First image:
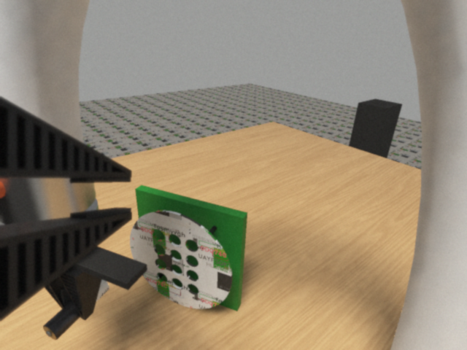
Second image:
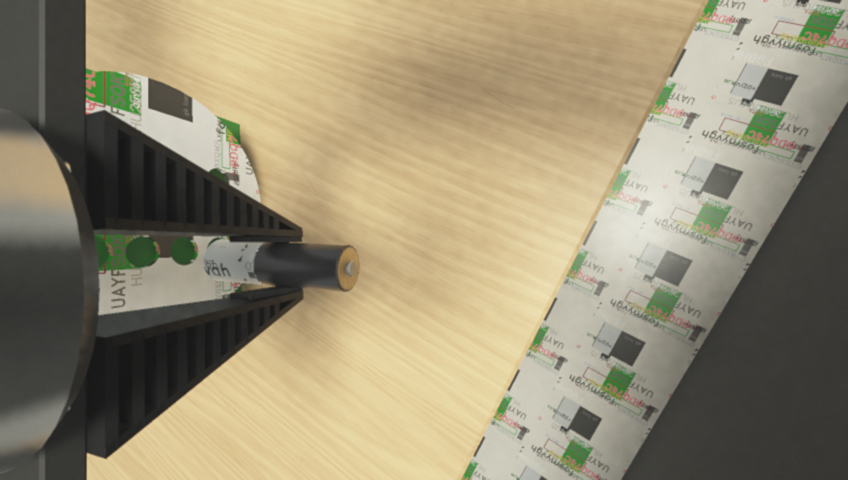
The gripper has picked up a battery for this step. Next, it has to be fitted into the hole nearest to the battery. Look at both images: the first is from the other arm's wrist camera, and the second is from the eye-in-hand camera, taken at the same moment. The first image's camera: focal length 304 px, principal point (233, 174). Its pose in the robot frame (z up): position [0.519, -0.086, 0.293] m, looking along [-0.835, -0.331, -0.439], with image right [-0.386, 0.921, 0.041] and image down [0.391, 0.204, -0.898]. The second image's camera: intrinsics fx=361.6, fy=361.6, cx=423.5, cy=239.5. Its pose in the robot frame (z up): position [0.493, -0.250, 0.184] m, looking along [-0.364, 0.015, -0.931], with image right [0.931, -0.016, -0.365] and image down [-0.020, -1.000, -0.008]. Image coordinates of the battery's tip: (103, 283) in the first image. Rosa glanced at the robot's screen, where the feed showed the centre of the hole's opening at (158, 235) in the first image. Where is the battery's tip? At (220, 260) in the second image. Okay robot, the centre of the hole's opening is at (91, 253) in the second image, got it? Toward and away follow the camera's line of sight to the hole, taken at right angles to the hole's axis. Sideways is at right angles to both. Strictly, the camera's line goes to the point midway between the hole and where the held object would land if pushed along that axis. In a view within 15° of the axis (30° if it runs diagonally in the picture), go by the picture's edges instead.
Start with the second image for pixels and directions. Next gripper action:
Swing the battery's back end 3° up in the image and 4° closer to the camera, pivoting on its leading end. Shift the battery 3 mm up in the image. Then push it straight in.
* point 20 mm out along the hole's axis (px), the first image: (146, 246)
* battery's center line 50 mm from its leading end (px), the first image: (49, 333)
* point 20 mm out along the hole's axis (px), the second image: (121, 252)
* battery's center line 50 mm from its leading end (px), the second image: (349, 268)
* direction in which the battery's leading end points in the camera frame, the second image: [-0.95, -0.03, 0.30]
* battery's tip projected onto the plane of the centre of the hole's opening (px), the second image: (92, 260)
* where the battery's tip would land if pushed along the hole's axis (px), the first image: (156, 234)
